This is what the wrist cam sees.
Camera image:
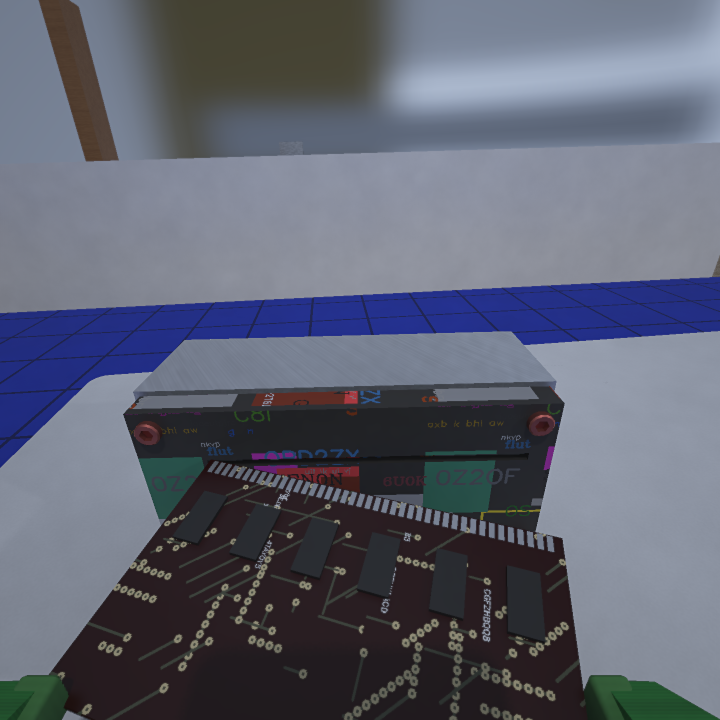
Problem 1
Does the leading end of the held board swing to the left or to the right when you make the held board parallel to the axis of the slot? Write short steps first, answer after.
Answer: Leading end at (368, 496)
30 mm back along its center line: (326, 630)
If it were straight, that would be at (371, 623)
The difference has a component of 46.2 px to the left
At about 5.57 px/mm, that's 46.2 / 5.57 = 8.3 mm
Its back end leans asin(8.3 / 30) = 16° that way, so its leading end points to the right
So: left

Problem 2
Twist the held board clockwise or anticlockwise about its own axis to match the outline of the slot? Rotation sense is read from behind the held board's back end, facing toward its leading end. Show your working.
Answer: Across its leading end, its midline runs from (218, 462) to (551, 537)
Matched to the slot, that would run from (219, 465) to (552, 534)
So it's rolled about 2° clockwise
So: anticlockwise

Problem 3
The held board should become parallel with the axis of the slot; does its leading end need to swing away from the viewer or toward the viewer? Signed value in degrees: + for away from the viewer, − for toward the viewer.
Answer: 9

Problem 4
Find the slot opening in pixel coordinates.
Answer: (367, 460)

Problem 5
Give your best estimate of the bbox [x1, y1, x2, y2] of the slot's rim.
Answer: [212, 453, 523, 466]

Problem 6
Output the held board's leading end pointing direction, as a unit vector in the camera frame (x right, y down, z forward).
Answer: [0.27, -0.55, 0.79]

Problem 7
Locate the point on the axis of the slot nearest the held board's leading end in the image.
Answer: (368, 496)

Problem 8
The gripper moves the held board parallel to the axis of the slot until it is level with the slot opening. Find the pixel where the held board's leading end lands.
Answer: (367, 459)
